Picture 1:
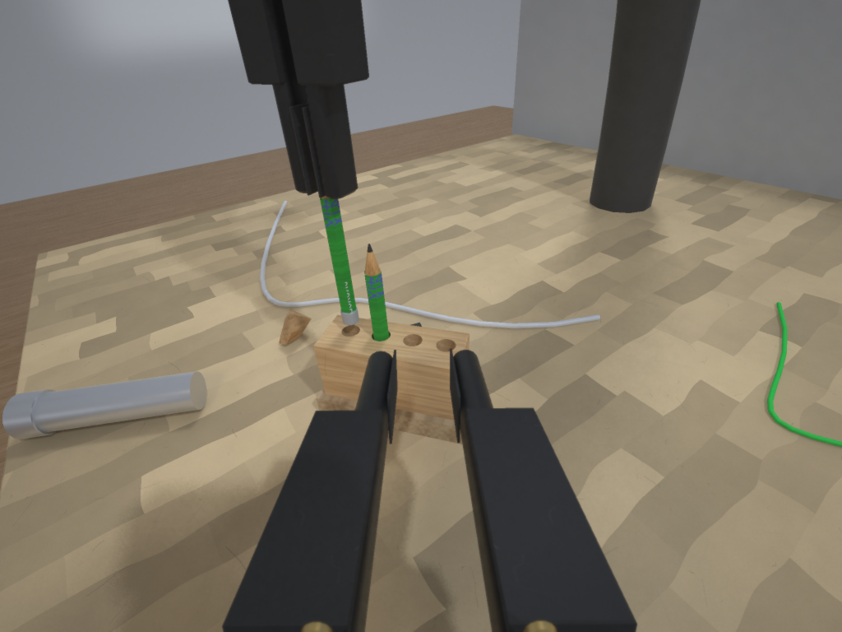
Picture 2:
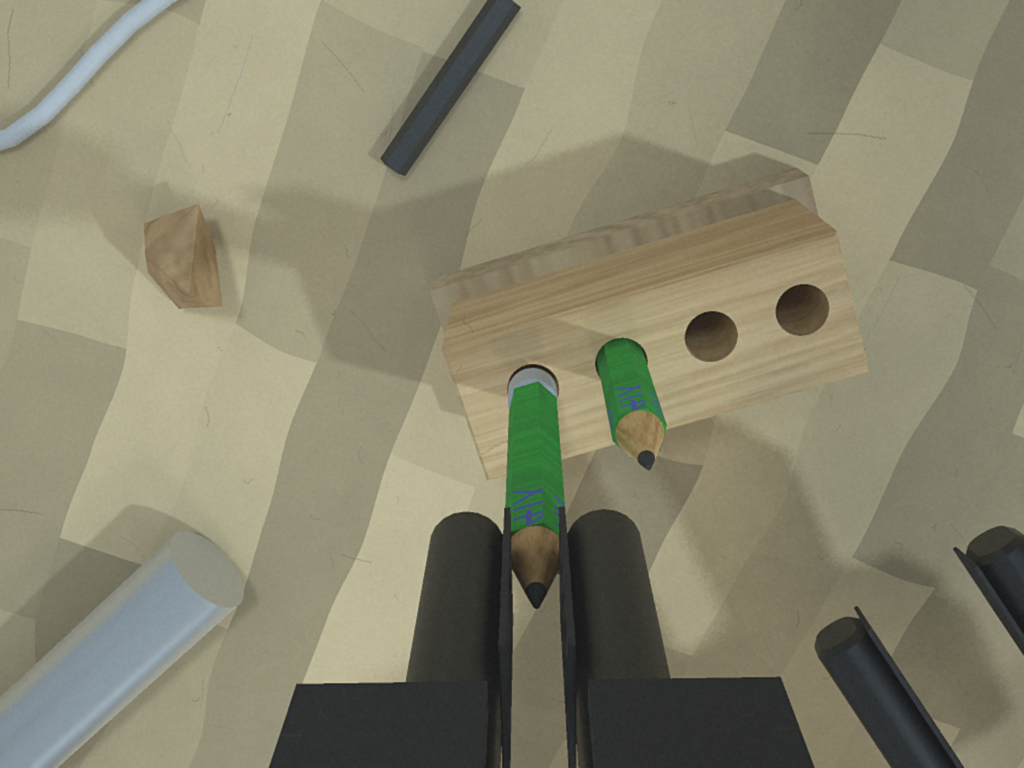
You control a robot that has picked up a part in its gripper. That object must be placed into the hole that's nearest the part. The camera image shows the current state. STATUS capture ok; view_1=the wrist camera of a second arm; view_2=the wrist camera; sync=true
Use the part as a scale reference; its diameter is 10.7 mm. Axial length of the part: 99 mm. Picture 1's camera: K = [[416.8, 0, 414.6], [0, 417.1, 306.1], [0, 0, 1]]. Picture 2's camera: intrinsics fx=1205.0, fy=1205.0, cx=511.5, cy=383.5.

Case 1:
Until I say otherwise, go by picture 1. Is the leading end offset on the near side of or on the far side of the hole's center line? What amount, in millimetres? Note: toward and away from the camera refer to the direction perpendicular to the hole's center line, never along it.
far side, 1.4 mm

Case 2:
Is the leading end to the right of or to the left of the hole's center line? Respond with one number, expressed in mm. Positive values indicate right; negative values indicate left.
1.2

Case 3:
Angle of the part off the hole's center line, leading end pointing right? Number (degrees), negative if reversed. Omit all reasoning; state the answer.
0

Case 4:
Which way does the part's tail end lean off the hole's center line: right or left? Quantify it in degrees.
0 deg
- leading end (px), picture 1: [351, 321]
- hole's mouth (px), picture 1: [350, 330]
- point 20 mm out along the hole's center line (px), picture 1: [346, 304]
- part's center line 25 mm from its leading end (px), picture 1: [345, 288]
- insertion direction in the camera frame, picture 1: [0.06, 0.82, 0.56]
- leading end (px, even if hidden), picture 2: [532, 389]
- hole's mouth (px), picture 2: [533, 388]
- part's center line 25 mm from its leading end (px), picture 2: [533, 428]
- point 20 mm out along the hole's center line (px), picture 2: [533, 418]
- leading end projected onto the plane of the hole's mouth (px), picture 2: [532, 381]
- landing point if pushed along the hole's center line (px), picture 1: [352, 329]

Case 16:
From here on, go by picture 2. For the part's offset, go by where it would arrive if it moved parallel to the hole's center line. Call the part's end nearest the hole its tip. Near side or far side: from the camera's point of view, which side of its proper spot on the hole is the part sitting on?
Near side

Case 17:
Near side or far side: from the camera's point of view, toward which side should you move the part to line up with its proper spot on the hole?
Far side
